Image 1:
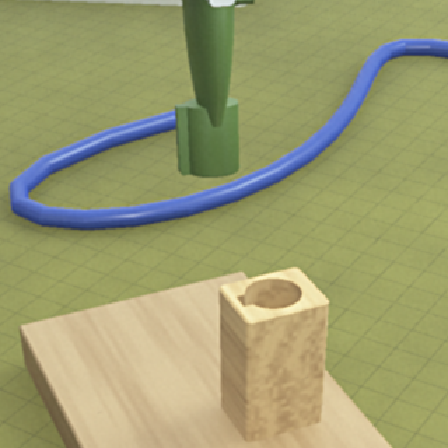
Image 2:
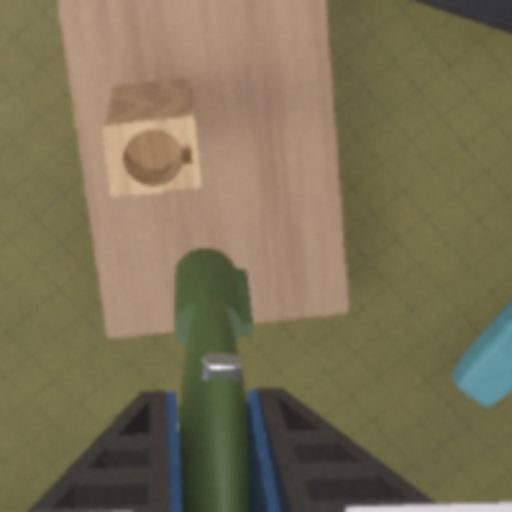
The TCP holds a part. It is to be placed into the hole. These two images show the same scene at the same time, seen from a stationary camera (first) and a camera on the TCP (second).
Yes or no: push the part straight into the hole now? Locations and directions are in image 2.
No. Tilt the part's rear end 2.6° right and 10.4° to the near side, pivoting on its leading end. Twist it 10.8° counterclockwise, as seen from its rear end. Shift the part 7.3 mm left and 11.3 mm to the near side. Then push it straight in.
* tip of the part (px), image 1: [213, 170]
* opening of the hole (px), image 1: [273, 293]
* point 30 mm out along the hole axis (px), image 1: [276, 138]
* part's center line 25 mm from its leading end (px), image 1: [208, 20]
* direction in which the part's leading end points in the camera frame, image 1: [0.05, 0.86, 0.51]
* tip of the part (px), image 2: [205, 271]
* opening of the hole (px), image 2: [153, 158]
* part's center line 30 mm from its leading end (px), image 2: [212, 441]
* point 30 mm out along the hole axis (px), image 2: [152, 233]
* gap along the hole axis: 20.5 mm
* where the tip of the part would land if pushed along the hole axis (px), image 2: [198, 215]
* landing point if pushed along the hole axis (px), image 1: [215, 271]
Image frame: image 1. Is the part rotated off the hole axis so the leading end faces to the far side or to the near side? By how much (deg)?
near side, 10.7°
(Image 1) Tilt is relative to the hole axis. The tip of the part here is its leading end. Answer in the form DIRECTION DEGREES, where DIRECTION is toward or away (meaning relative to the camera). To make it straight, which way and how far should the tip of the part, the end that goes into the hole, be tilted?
away 10.7
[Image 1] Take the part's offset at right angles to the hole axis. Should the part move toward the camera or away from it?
toward
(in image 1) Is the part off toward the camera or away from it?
away
